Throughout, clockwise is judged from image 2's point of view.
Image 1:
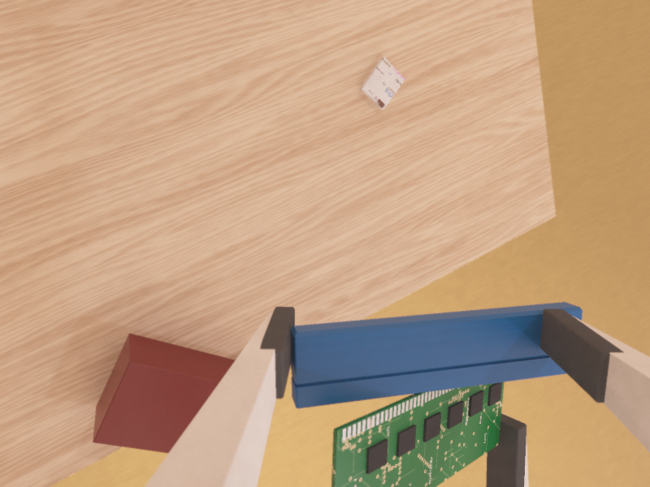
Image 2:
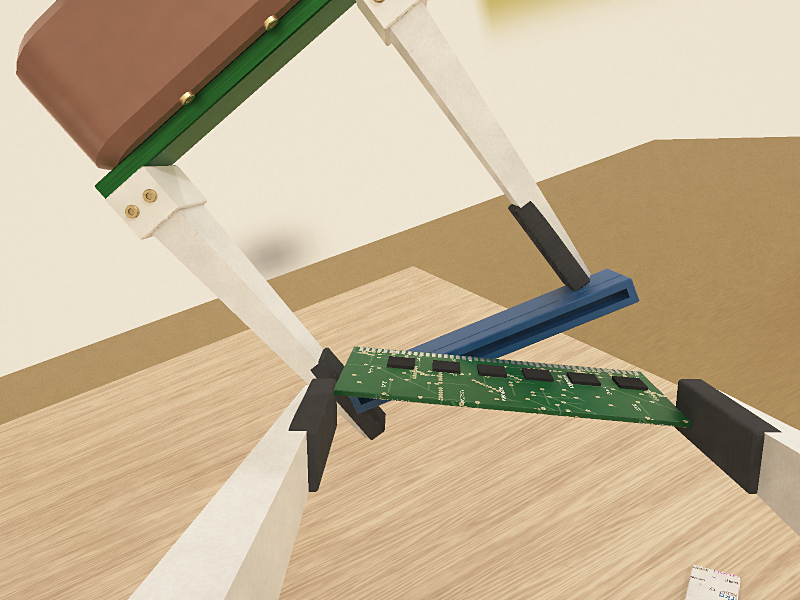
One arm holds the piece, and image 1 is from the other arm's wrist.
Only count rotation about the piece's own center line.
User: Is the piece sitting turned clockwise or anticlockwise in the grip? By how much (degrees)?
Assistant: 4° clockwise
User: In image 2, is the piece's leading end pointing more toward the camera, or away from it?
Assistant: away
